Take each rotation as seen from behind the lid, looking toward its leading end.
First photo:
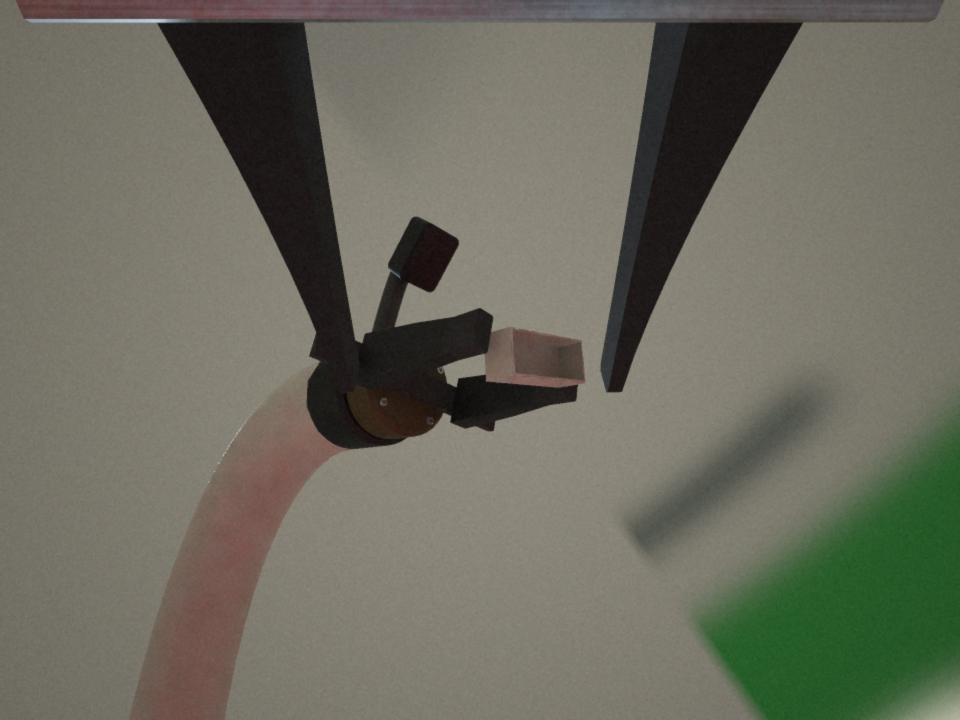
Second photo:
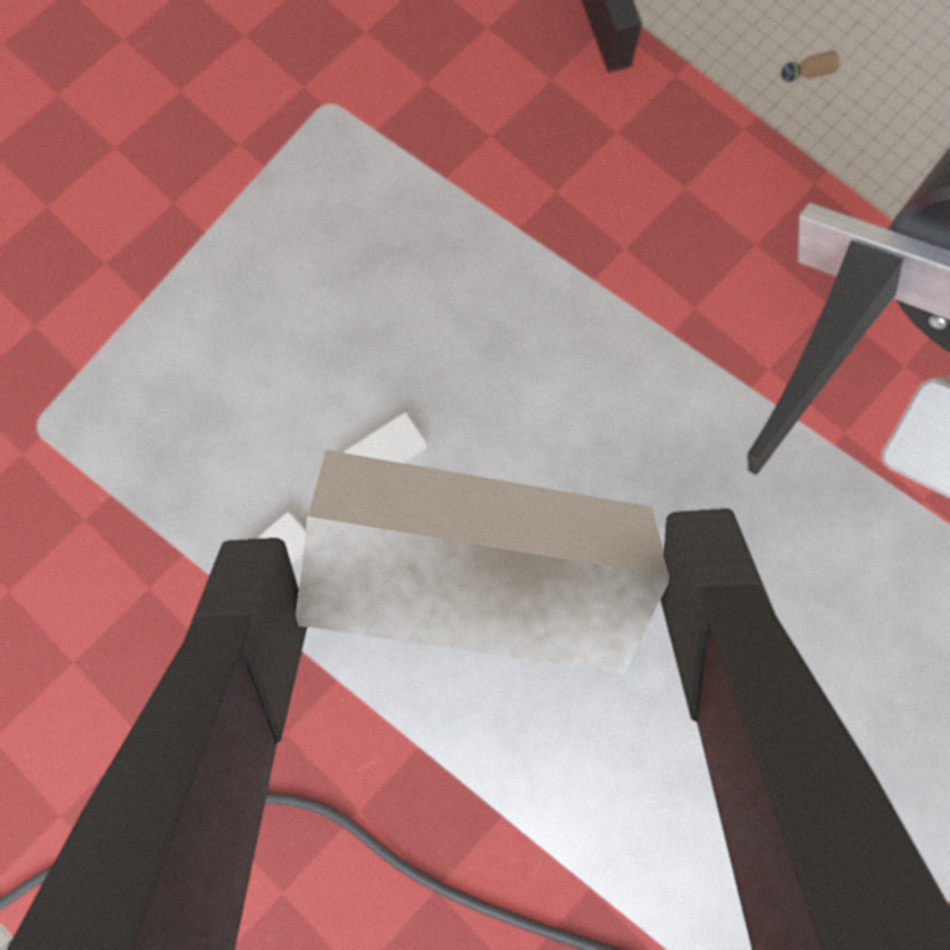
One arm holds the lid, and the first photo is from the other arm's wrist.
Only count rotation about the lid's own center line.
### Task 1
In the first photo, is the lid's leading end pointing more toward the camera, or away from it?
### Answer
toward

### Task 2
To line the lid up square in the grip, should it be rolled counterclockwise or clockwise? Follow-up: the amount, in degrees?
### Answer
counterclockwise, 17.0 deg
